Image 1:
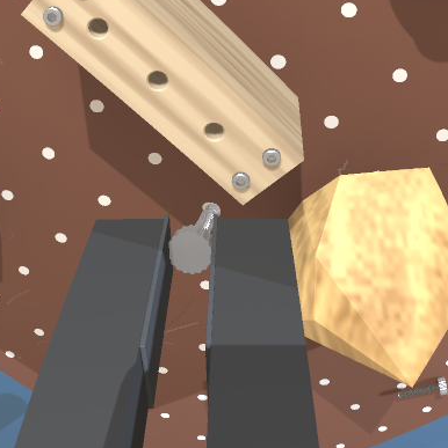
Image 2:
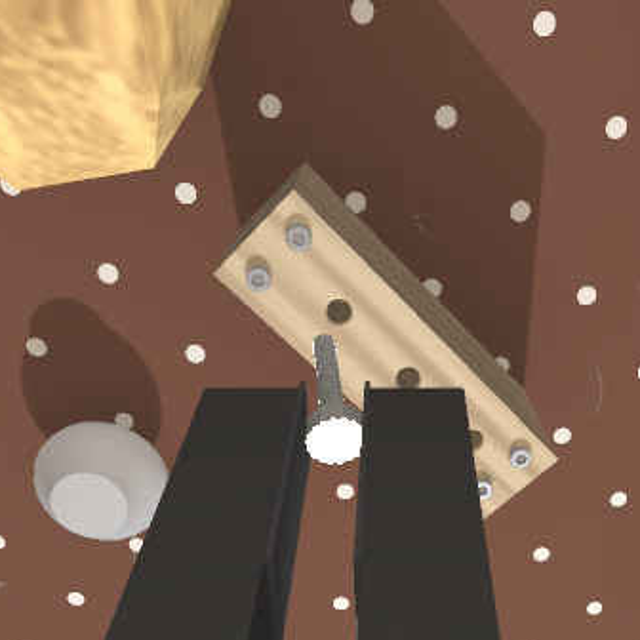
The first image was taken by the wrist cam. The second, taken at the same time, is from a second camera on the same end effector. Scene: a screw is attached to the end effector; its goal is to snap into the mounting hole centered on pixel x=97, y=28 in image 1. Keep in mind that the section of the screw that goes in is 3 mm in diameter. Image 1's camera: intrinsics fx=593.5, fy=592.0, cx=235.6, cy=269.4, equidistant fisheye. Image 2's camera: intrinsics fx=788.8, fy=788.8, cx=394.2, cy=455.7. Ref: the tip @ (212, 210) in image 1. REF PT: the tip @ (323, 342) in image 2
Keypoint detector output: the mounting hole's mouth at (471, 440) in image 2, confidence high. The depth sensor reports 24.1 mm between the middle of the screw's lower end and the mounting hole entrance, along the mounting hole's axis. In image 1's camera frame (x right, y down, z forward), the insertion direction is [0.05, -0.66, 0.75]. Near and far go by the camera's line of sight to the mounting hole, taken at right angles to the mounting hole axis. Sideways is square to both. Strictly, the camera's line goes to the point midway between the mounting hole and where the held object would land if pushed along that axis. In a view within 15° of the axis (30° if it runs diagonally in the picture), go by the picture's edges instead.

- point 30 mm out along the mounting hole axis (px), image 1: (50, 90)
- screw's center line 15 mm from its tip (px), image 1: (196, 241)
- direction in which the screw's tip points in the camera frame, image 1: [0.14, -0.42, 0.89]
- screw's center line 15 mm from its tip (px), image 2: (333, 415)
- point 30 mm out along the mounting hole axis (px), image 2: (499, 533)
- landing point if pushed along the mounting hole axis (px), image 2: (328, 292)
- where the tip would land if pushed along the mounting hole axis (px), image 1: (221, 145)
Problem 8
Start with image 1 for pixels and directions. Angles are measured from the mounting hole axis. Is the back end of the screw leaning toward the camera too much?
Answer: Yes
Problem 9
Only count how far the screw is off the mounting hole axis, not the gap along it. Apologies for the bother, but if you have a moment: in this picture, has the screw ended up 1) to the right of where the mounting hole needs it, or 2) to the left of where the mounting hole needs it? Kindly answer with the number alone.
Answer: 1
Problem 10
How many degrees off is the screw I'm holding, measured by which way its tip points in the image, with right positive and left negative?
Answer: 11°
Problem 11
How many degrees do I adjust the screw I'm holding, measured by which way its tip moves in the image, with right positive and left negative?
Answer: -11°
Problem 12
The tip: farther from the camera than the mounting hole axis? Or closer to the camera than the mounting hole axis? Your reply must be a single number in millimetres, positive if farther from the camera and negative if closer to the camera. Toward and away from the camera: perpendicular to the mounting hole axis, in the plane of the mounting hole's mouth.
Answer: 15.8
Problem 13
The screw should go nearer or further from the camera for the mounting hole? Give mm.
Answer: Nearer, 15.8 mm.
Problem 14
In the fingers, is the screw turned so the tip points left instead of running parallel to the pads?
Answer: no
